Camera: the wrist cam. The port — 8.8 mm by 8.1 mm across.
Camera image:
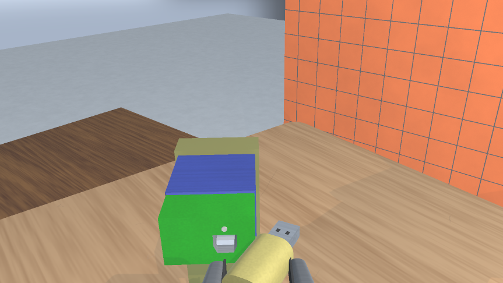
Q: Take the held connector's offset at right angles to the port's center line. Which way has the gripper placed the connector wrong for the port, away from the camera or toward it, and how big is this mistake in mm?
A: Toward the camera, 7 mm.
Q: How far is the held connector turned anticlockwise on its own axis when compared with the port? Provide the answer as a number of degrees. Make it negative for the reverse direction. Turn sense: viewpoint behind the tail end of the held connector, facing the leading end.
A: 0
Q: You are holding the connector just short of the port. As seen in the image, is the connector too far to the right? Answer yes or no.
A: Yes
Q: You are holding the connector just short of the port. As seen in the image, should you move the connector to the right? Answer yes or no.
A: No
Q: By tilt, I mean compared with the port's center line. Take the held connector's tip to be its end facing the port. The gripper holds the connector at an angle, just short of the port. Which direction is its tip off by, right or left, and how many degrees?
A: Right, 28 degrees
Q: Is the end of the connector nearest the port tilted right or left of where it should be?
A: right
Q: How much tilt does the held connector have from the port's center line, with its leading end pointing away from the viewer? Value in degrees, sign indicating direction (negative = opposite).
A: 2
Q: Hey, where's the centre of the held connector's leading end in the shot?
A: (289, 231)
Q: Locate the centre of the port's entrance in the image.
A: (225, 243)
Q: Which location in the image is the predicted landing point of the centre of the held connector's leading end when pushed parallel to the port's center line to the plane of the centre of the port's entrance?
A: (288, 225)
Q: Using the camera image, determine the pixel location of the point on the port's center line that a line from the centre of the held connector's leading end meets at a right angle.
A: (224, 249)
